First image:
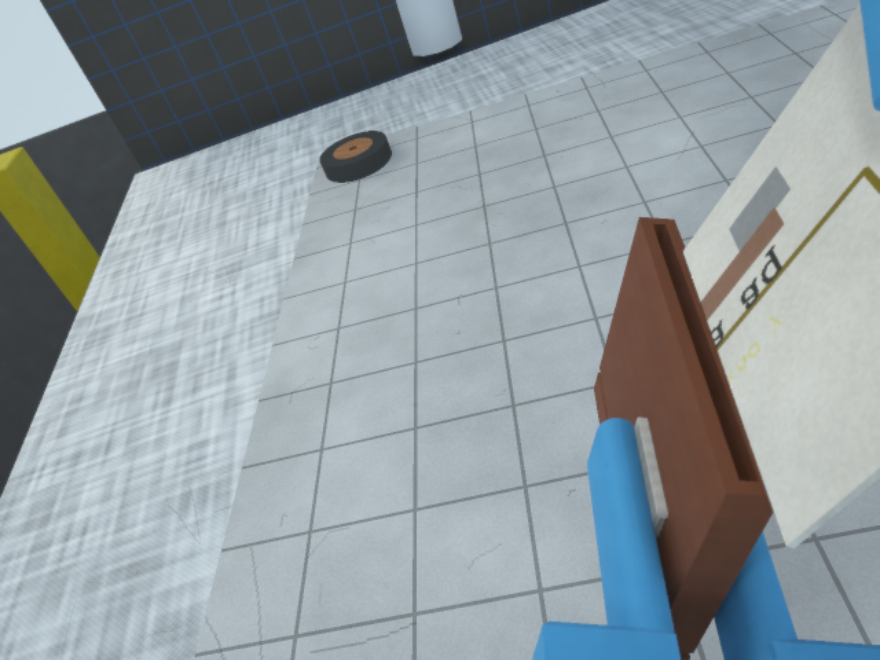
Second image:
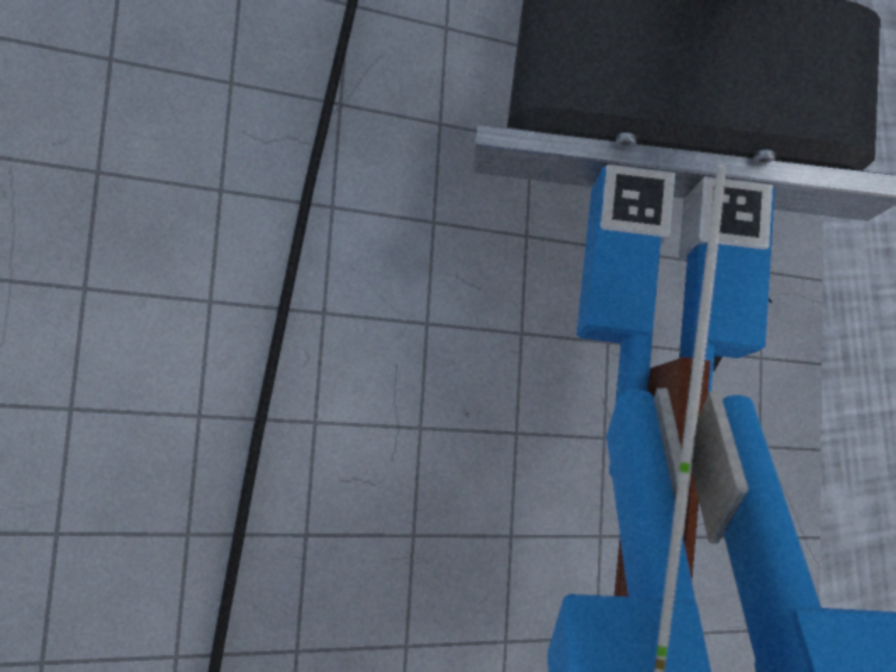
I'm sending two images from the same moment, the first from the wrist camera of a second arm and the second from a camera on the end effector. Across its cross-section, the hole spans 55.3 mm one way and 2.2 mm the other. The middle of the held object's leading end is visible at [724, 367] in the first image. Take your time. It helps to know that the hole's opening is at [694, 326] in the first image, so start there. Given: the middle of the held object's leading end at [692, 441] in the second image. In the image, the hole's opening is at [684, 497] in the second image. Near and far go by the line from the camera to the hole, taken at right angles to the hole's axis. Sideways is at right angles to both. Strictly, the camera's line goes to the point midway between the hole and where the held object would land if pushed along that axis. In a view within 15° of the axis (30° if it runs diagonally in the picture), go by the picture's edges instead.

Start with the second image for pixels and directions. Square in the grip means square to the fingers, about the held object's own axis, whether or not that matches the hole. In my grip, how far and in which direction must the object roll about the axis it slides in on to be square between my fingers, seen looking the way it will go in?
6° counterclockwise
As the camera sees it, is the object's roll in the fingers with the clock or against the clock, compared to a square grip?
with the clock
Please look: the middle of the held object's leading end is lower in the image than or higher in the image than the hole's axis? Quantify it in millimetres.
12 mm higher
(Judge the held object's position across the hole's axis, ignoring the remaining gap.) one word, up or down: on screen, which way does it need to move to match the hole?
down
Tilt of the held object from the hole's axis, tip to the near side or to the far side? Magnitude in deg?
18° to the far side
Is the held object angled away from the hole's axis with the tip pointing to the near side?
No
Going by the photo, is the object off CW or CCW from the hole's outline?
It's off 2° CW.
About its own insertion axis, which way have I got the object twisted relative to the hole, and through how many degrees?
Clockwise, through 2 degrees.
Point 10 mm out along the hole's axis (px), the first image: [715, 268]
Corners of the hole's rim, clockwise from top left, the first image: [652, 223], [665, 224], [759, 480], [739, 479]
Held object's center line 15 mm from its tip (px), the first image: [802, 277]
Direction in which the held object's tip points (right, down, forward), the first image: [-0.36, 0.72, 0.60]
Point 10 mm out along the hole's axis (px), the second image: [700, 502]
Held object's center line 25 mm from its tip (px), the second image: [691, 438]
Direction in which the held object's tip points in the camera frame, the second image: [0.31, 0.15, 0.94]
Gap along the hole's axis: 3 mm
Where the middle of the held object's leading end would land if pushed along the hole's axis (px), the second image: [687, 441]
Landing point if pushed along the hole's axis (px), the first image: [718, 384]
